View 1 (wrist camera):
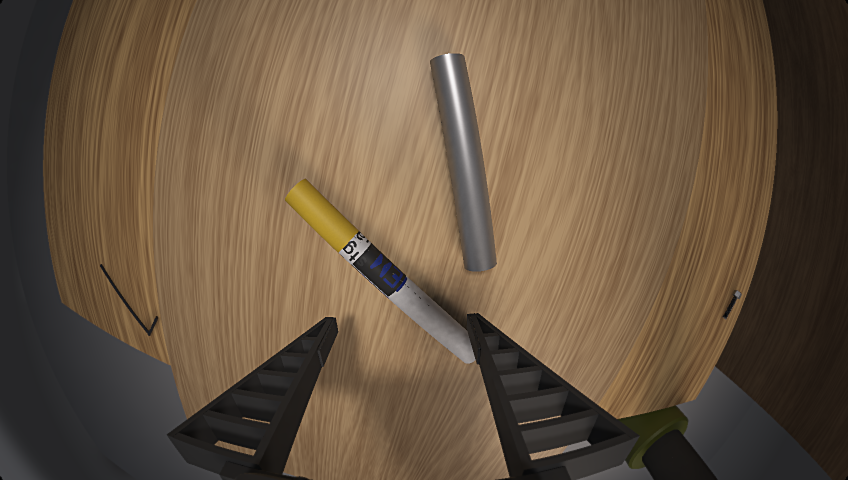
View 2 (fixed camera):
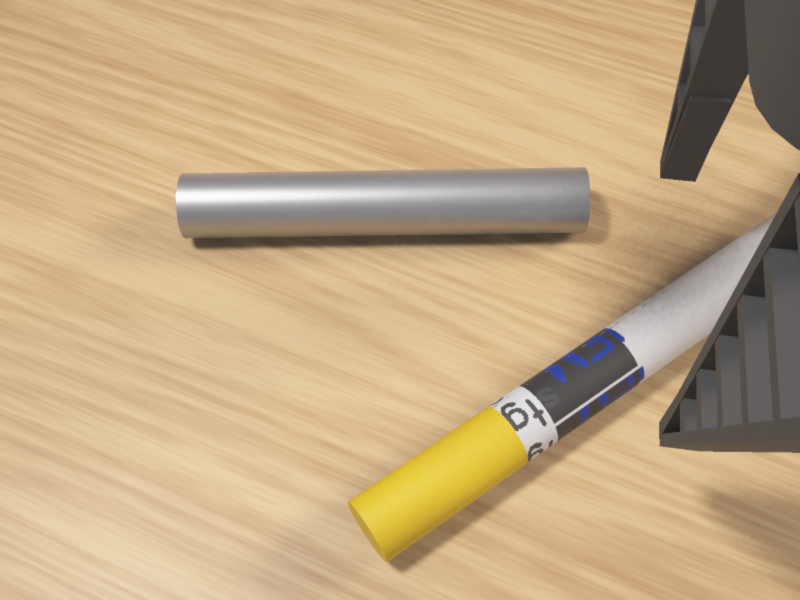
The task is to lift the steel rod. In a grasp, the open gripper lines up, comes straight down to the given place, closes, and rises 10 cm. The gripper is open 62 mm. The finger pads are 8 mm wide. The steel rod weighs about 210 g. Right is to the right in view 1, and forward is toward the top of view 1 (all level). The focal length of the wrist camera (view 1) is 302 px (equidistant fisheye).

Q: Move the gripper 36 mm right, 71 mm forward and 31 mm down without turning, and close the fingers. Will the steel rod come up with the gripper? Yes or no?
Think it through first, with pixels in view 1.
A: Open fingertips: [411, 168] and [527, 167]
Their height above the table: 5 mm
Way in: clear.
The fingers overlap it by 13 mm from their tips.
Width at the pads: 18 mm
Once gripped, the pads press on it about 5° from head-on.
Weight: about 210 g
Center of mass: [466, 162], 2 mm horizontally from the middle of where it's gripped
The pads can hold that.
Answer: Yes
